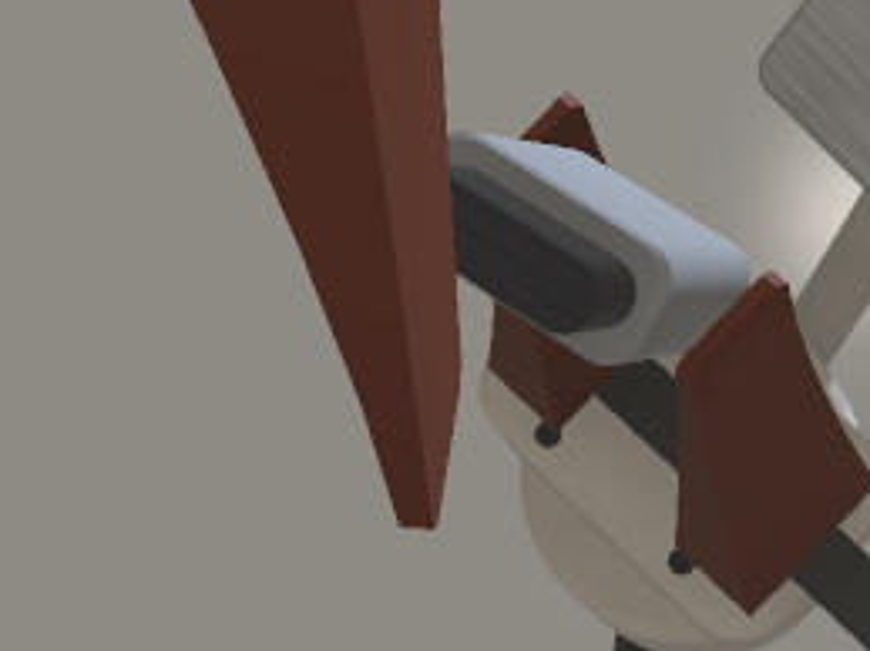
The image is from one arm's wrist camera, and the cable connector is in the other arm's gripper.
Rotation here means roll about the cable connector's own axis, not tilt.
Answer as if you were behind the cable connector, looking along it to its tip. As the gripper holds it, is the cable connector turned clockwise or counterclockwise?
clockwise
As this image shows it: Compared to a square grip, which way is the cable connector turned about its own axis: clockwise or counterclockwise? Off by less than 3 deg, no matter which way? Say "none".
counterclockwise
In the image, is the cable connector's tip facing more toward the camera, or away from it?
toward
